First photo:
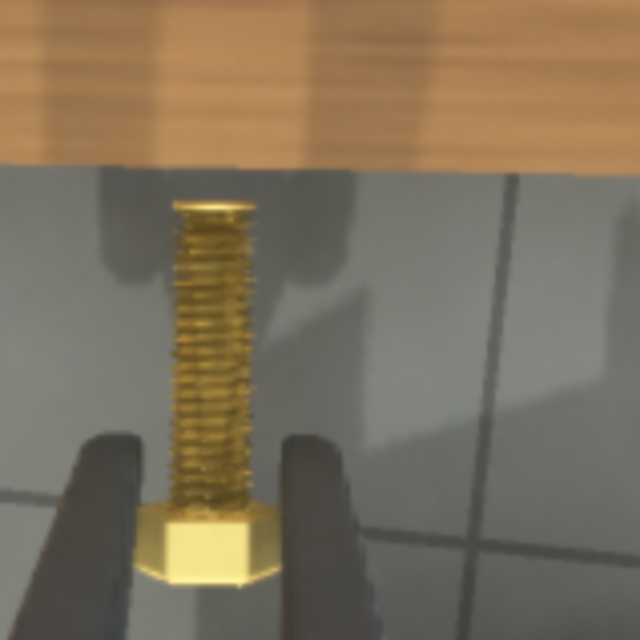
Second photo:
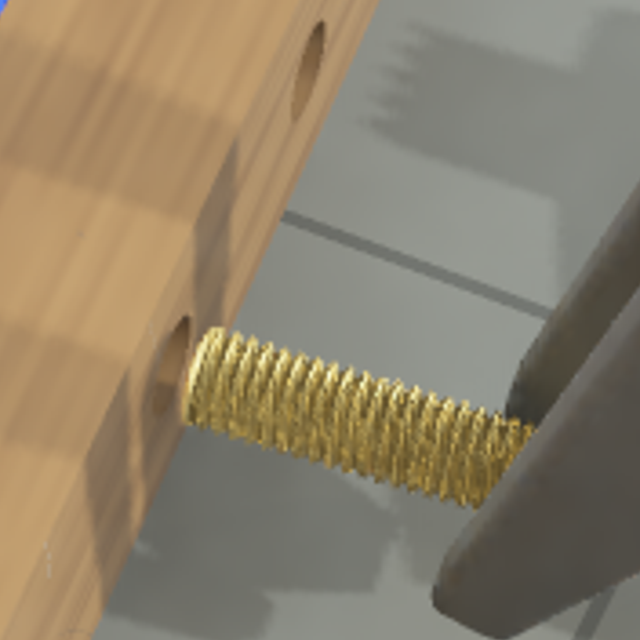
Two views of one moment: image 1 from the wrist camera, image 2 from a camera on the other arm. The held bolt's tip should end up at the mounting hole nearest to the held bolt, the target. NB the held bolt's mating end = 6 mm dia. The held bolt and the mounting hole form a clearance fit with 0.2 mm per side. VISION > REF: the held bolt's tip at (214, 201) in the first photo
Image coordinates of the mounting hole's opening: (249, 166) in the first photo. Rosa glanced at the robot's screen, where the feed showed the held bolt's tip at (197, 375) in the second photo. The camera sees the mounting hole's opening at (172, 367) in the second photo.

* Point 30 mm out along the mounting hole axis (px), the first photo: (242, 587)
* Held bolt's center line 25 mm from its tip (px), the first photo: (208, 562)
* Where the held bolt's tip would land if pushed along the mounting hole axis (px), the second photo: (157, 362)
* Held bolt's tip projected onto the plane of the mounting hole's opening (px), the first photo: (215, 166)

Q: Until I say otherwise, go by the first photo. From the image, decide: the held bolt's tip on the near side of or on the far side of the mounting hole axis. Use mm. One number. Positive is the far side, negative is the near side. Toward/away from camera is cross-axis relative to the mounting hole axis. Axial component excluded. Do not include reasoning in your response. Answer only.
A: -4

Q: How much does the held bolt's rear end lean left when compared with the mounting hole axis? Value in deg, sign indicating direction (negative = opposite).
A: 0

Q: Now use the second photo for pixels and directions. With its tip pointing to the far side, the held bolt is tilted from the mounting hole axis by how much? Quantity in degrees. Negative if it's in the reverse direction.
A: 0

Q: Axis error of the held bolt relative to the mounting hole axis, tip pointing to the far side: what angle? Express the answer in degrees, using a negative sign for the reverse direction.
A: 0
